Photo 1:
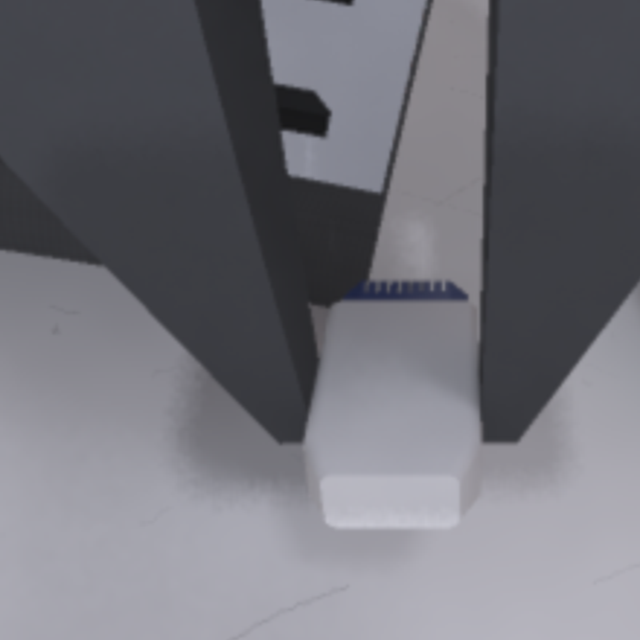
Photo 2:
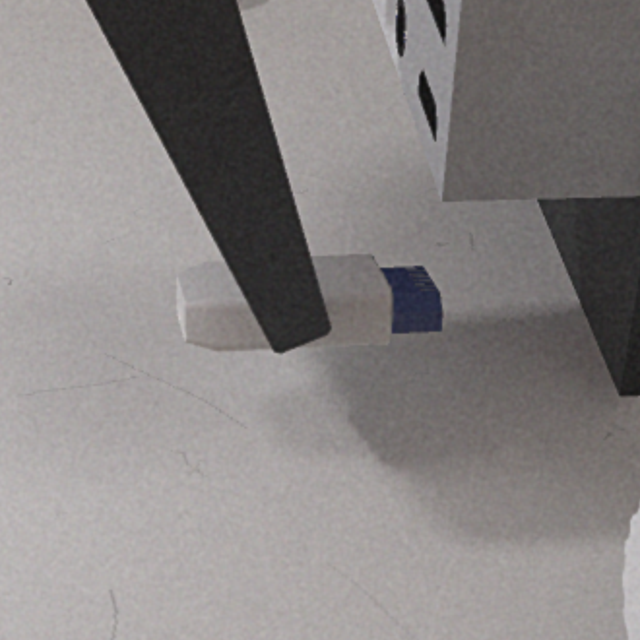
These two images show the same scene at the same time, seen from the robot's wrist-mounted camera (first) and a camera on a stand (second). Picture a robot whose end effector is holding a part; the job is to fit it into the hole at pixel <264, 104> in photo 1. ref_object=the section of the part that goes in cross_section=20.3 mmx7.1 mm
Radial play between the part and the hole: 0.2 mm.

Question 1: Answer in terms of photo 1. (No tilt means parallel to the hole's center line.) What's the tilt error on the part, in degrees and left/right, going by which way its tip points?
2° left
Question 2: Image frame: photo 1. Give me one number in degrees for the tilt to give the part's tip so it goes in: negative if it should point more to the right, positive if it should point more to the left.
-2°
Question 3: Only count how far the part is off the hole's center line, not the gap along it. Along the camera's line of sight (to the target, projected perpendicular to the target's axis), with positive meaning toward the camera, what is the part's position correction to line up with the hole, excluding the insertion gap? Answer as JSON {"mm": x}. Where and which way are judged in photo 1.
{"mm": 24.6}
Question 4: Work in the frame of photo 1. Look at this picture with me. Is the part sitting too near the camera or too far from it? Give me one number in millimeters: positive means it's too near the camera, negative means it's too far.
-24.6 mm
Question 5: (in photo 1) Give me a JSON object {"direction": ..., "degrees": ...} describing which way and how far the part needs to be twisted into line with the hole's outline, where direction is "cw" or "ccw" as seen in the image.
{"direction": "cw", "degrees": 13}
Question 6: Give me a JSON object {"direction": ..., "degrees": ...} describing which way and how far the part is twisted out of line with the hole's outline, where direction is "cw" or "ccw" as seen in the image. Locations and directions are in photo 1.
{"direction": "ccw", "degrees": 13}
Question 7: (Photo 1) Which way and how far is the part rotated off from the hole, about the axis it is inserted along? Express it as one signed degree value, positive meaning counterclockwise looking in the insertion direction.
+13°
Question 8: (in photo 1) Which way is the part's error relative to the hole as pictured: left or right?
Right
